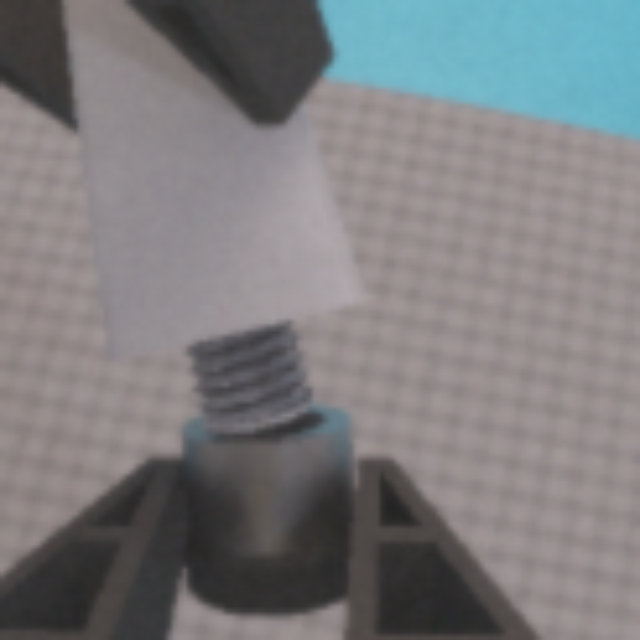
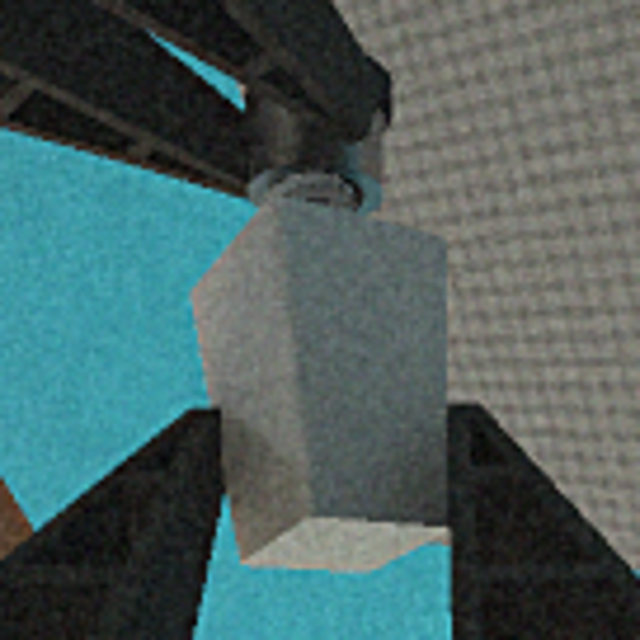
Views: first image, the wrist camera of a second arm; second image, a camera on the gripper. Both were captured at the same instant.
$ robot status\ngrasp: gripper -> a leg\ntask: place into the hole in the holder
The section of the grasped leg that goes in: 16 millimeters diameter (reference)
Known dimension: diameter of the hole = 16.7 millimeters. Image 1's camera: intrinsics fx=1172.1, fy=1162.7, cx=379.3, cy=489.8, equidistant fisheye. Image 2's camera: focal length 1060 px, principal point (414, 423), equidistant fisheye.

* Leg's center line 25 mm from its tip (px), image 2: (320, 327)
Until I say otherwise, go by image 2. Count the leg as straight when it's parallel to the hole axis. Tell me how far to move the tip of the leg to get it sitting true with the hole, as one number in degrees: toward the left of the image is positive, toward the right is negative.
-5.6°
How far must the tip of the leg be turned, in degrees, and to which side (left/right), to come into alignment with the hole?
5.6 degrees, right
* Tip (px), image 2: (309, 197)
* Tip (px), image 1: (259, 416)
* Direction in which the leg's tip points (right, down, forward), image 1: [0.20, 0.93, 0.29]
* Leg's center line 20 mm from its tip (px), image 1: (225, 273)
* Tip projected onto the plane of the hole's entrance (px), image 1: (260, 425)
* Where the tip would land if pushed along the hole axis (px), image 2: (309, 190)
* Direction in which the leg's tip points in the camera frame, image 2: [-0.12, -0.92, 0.38]
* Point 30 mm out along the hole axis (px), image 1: (252, 203)
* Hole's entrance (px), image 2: (315, 195)
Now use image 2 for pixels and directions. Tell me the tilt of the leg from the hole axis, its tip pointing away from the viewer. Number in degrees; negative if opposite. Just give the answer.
7.4
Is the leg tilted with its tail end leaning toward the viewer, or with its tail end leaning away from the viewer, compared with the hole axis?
Toward
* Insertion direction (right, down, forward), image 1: [0.04, 0.95, 0.30]
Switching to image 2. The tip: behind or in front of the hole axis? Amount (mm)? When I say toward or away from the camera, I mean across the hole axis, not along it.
1.6 mm in front
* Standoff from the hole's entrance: 1.3 mm
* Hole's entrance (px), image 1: (266, 422)
